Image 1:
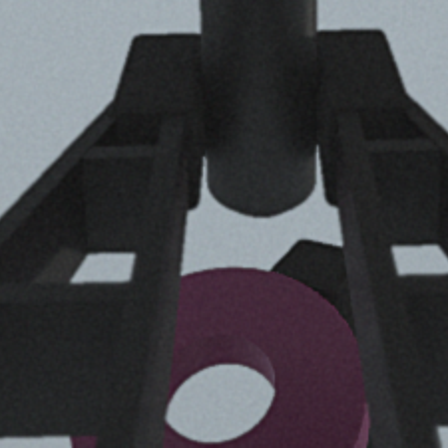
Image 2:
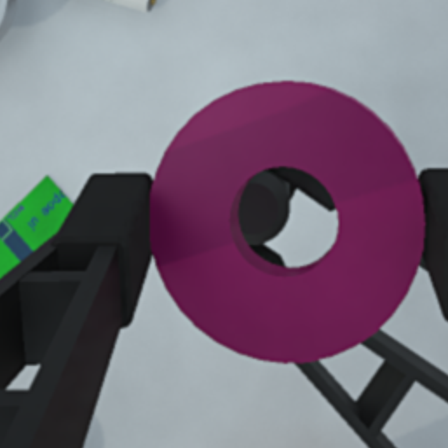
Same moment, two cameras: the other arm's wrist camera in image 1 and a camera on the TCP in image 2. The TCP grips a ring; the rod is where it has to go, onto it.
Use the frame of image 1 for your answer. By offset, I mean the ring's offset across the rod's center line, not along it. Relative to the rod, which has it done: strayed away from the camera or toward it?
toward
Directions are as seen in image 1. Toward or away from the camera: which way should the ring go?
Away from the camera
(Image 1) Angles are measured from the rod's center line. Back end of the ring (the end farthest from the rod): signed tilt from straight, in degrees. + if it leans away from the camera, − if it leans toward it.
6°
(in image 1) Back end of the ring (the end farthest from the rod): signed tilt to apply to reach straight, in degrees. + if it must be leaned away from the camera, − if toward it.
-6°
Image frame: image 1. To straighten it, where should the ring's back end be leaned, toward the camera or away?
It should be leaned toward the camera.
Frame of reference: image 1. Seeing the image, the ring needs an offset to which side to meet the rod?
The right
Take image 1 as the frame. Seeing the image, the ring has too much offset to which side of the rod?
The left
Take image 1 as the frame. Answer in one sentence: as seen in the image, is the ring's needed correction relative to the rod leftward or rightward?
Its needed correction is rightward.
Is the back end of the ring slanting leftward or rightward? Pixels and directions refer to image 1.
It slants rightward.
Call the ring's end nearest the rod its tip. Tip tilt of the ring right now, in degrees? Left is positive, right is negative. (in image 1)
+6°
